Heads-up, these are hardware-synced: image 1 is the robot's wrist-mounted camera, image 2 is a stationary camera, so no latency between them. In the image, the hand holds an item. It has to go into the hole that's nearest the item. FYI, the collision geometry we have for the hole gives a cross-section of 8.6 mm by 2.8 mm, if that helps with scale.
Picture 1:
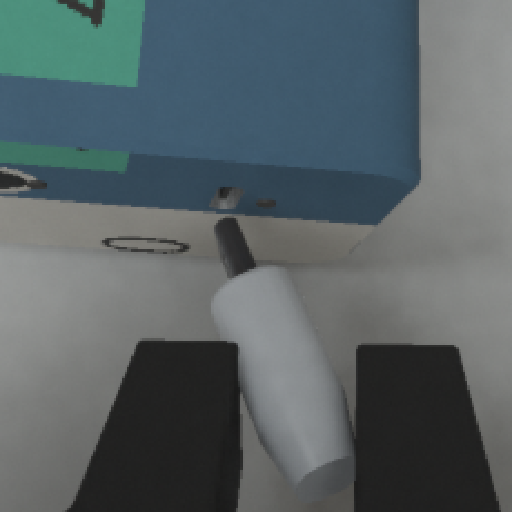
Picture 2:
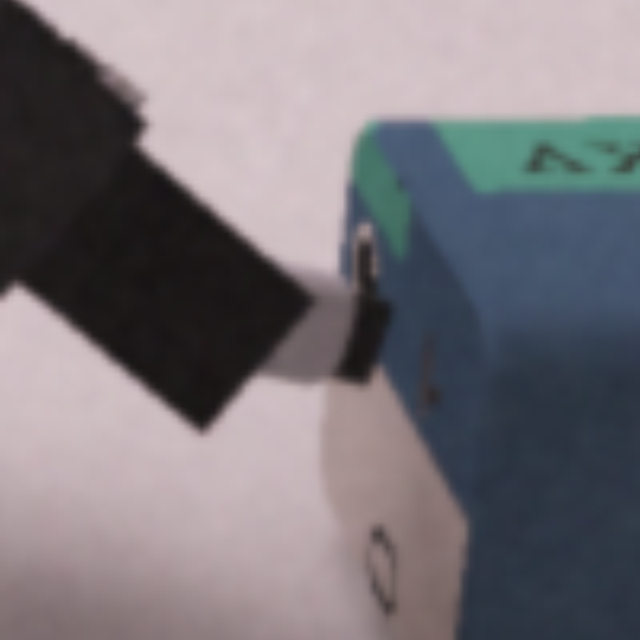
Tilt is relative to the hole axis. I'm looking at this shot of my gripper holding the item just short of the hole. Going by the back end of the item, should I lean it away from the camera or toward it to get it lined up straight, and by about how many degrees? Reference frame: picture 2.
Away from the camera, 27.9°
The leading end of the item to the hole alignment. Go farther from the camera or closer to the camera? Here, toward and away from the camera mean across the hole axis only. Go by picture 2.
Farther
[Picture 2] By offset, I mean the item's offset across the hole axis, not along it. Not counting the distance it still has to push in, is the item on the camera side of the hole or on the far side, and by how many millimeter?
On the camera side, 1.5 mm.
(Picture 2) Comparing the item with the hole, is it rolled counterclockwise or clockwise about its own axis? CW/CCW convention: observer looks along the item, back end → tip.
Counterclockwise
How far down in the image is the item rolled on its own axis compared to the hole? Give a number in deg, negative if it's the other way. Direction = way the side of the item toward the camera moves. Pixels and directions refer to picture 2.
-13.2
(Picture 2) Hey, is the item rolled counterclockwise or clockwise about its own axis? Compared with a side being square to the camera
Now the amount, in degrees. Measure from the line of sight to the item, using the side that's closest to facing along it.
Unclear from this view: probably between 19.0° clockwise and 14.0° counterclockwise. I'd look again from closer, or from another side.
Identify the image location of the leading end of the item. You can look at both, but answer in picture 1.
(228, 238)
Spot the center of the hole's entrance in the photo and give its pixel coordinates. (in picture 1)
(226, 198)
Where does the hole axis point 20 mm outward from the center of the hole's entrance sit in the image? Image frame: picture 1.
(214, 400)
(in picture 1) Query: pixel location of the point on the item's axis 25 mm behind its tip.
(324, 468)
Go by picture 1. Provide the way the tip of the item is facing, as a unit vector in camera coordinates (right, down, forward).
[-0.39, -0.66, 0.64]
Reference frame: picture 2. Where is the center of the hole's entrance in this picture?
(425, 376)
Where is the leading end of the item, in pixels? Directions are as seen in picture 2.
(375, 343)
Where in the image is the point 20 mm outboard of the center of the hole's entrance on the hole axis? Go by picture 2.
(212, 381)
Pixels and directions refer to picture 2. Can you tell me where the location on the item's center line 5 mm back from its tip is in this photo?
(336, 333)
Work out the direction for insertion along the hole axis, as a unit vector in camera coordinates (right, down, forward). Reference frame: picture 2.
[0.95, 0.03, 0.32]
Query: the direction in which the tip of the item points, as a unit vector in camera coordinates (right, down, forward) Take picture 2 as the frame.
[0.68, 0.28, 0.68]
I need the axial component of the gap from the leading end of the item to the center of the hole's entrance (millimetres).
5.1 mm
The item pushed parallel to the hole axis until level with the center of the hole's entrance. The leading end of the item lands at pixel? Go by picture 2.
(429, 342)
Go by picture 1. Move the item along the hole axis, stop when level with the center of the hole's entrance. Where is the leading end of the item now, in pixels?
(231, 189)
